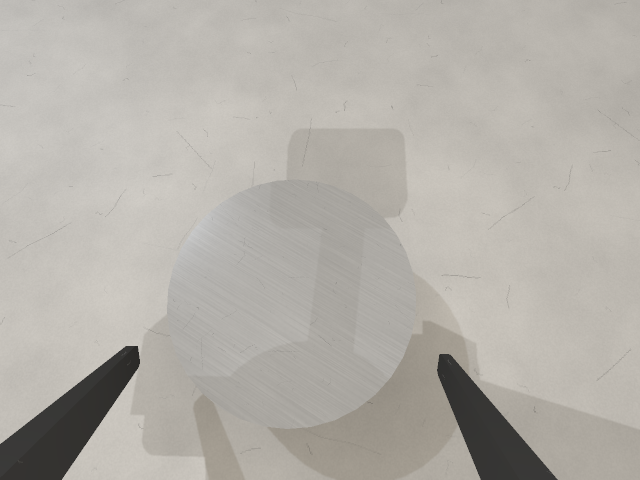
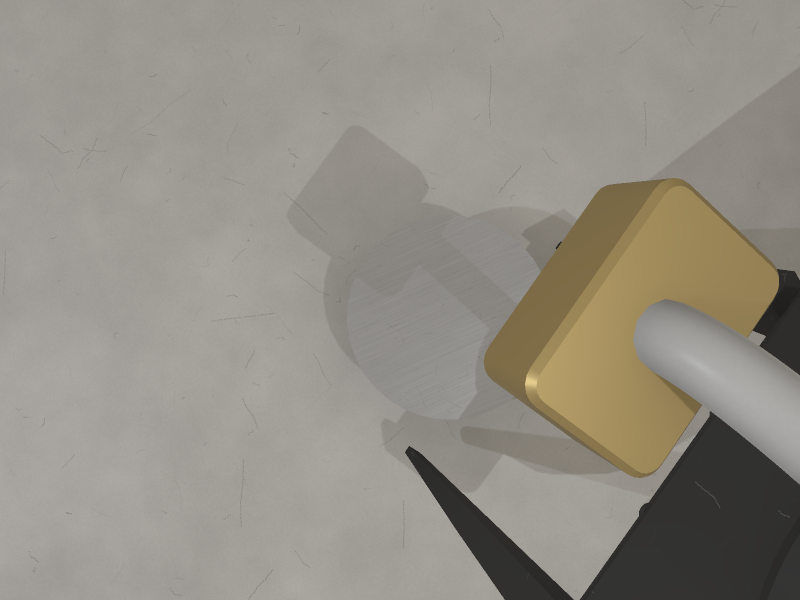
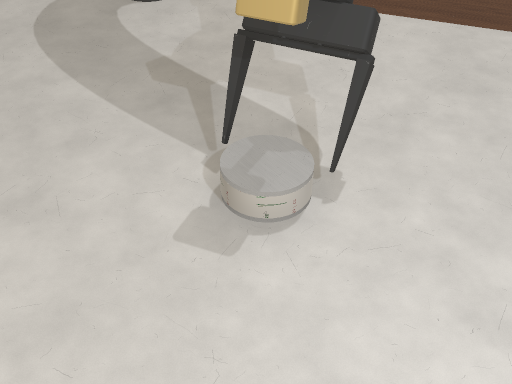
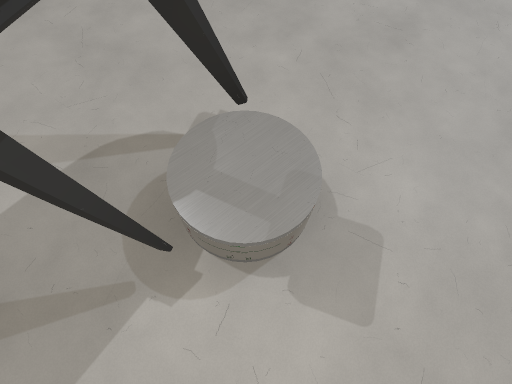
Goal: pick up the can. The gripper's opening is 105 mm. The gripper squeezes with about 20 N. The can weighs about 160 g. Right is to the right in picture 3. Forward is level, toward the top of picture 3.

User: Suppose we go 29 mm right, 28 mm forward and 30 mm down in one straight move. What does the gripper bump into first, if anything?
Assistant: The table
